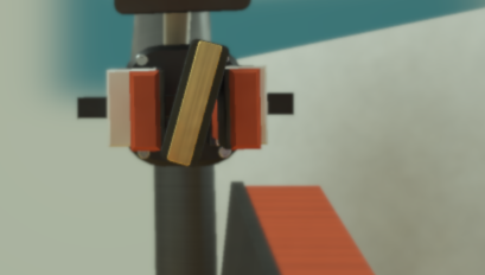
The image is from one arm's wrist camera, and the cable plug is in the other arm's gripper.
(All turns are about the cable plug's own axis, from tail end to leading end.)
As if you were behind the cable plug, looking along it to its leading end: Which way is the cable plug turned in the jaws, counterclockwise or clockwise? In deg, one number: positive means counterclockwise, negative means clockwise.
16
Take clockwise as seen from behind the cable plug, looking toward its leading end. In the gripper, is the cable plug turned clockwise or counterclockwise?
Counterclockwise
